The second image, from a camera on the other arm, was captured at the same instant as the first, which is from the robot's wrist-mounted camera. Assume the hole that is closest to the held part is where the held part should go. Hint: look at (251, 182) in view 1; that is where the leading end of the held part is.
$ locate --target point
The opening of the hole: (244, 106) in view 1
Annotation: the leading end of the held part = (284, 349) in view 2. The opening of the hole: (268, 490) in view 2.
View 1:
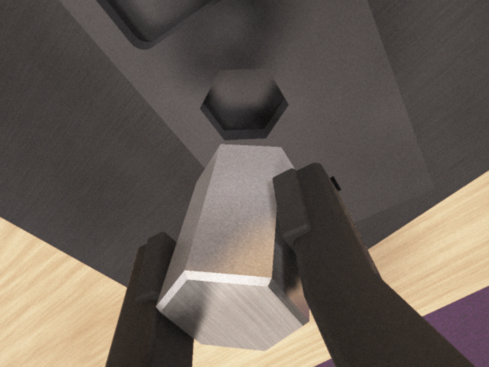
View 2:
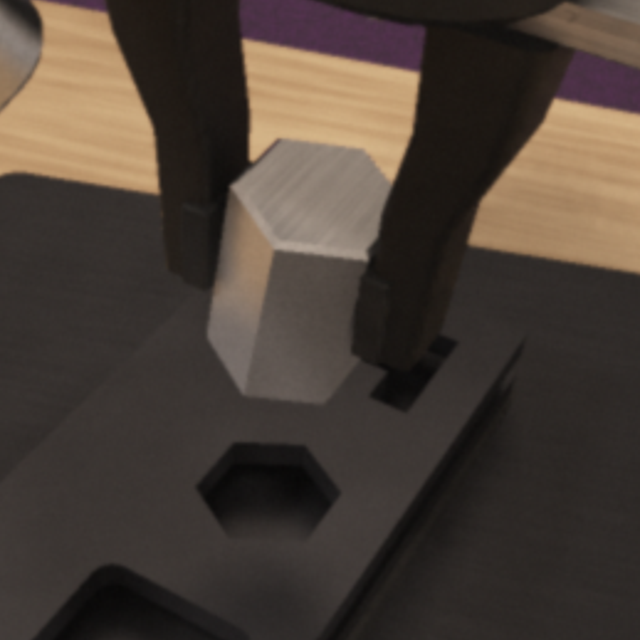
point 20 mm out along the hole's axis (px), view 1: (247, 138)
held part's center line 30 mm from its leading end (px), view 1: (236, 279)
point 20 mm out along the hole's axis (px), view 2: (273, 422)
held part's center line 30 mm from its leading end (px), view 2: (313, 231)
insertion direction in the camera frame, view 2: [-0.04, 0.68, 0.73]
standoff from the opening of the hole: 3.9 cm
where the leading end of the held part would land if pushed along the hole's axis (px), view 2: (274, 487)
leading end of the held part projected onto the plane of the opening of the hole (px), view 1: (244, 110)
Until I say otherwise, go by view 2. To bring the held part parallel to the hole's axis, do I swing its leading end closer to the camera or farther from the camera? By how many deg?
closer, 7°
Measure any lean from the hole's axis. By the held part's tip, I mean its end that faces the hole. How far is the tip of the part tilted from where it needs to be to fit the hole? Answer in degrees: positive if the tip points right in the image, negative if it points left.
-6°
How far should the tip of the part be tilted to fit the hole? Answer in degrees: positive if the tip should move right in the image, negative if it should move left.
+6°
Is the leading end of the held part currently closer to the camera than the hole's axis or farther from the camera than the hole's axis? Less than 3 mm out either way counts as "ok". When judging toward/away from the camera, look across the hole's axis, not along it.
ok
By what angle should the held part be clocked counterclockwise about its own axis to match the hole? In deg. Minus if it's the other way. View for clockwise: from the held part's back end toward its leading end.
0
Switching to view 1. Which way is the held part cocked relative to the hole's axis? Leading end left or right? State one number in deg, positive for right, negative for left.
10
